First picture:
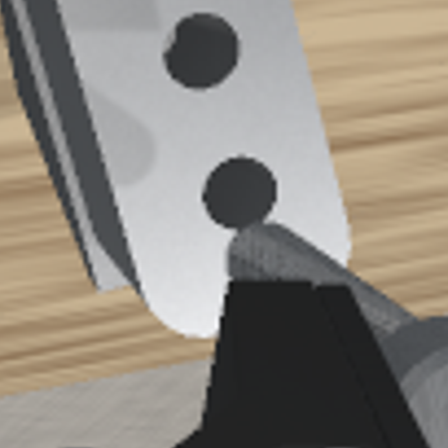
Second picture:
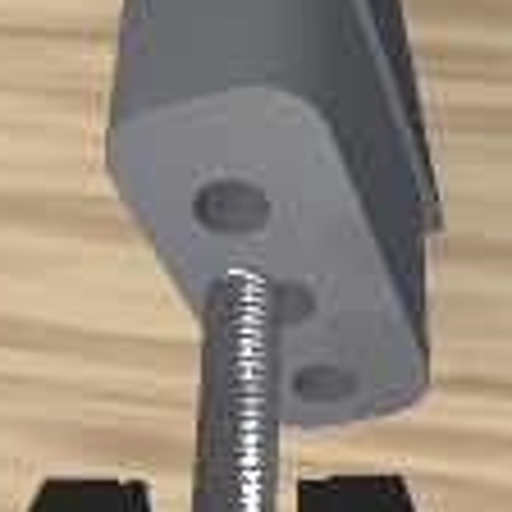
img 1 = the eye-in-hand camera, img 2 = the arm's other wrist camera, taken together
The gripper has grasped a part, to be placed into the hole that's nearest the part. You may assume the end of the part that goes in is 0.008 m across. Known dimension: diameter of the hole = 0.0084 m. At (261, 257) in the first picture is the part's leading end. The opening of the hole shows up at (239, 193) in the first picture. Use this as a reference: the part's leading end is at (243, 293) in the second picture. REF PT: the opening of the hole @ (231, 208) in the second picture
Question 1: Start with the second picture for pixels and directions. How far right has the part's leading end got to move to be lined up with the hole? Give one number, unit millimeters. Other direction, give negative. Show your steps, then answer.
Tip at (243, 293), hole at (231, 208)
Gap along the axis ≈ 15.1 mm
Pushed straight in, it lands at (248, 185)
Its miss has a component of 15.9 px right
Scale that way ≈ 9.26 px/mm
Offset = 15.9 / 9.26 = 1.7 mm
=> -1.7
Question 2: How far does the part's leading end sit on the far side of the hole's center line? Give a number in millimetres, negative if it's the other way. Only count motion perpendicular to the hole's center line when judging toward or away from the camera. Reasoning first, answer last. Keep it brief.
The second picture: tip at (243, 293), hole at (231, 208)
The first picture: tip at (261, 257), hole at (239, 193)
Let g be the gap along the axis, d the offset away from the second picture's camera, and s the offset to the right in the second picture
s ≈ 1.7 mm
In the second picture it looks 8.3 mm out along the axis: 0.72 g + 0.69 d - 0.01 s = 8.3
In the first picture it looks 4.0 mm across the axis (down is positive): -0.87 d + 0.49 s = 4.0
Solving: g = 15.0 mm, d = -3.6 mm
=> -3.6
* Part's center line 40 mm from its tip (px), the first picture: (435, 396)
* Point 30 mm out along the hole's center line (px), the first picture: (337, 260)
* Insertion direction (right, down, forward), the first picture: [-0.03, -0.21, 0.98]
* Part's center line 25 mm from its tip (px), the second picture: (234, 503)
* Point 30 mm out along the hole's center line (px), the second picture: (219, 434)
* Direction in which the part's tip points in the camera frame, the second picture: [0.01, -0.85, 0.53]
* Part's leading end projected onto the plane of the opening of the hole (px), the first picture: (220, 223)
